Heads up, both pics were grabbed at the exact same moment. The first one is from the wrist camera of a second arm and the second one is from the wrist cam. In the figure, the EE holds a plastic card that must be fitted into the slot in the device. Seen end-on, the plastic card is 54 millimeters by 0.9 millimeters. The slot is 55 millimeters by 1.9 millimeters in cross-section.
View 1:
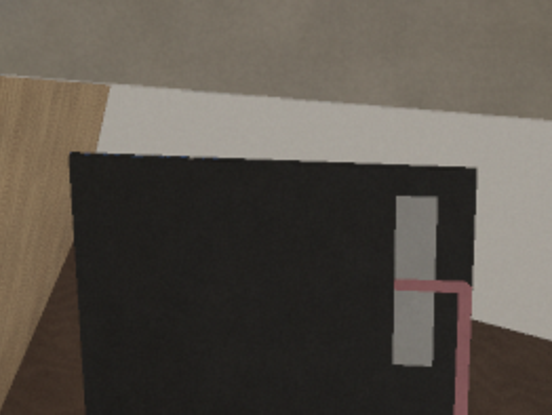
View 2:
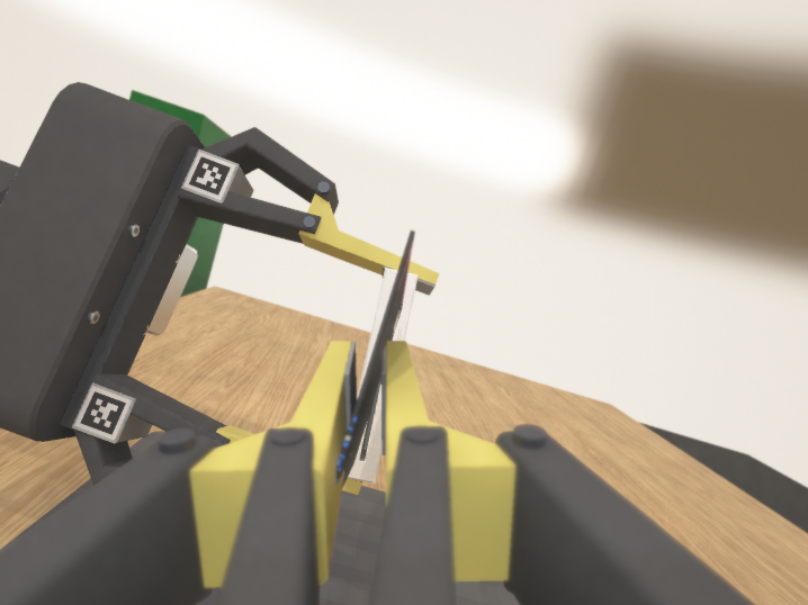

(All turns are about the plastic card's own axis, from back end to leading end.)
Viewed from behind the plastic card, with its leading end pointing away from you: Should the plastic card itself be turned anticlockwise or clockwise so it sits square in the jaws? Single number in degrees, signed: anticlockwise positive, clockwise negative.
+18
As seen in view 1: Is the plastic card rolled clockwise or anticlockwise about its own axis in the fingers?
anticlockwise
